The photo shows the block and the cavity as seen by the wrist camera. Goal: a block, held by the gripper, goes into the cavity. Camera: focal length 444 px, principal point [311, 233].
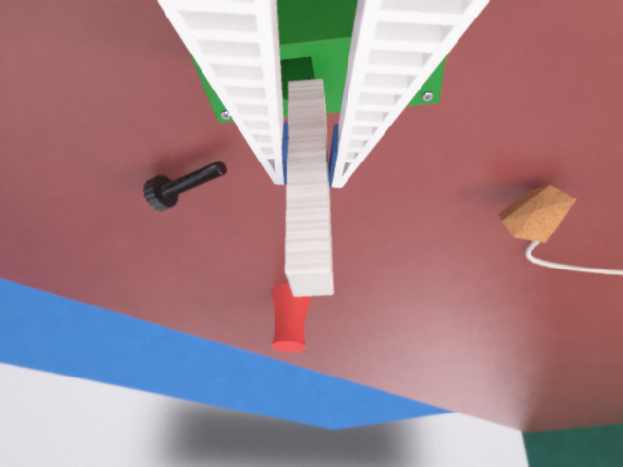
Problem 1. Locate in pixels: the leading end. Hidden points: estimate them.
[308, 96]
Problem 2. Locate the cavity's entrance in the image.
[297, 79]
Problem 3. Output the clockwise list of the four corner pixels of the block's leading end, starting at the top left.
[290, 81], [321, 78], [324, 111], [295, 113]
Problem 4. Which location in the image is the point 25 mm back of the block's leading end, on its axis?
[308, 143]
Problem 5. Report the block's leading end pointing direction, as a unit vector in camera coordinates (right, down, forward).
[-0.01, -0.87, 0.50]
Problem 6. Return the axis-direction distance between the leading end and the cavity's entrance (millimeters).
7.3
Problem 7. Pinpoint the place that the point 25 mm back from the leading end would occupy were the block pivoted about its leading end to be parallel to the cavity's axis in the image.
[305, 140]
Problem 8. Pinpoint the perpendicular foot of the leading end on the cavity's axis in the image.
[296, 91]
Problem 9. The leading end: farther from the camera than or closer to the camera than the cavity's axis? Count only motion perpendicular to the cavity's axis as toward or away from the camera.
Farther
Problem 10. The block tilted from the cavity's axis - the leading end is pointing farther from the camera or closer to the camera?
Closer
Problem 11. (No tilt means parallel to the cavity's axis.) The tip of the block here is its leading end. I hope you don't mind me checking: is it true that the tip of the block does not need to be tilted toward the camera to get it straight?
Yes
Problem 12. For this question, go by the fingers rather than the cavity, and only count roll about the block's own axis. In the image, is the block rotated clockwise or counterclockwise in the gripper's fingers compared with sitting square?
counterclockwise
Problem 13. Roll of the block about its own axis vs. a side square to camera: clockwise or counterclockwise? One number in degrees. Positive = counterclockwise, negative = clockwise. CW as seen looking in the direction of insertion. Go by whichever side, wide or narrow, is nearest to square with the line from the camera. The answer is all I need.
5
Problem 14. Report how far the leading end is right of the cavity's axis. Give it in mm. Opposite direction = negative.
5.1
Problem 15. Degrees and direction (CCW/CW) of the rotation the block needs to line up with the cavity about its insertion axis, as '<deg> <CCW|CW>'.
3 CCW
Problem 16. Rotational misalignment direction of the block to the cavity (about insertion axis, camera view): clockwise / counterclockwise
clockwise
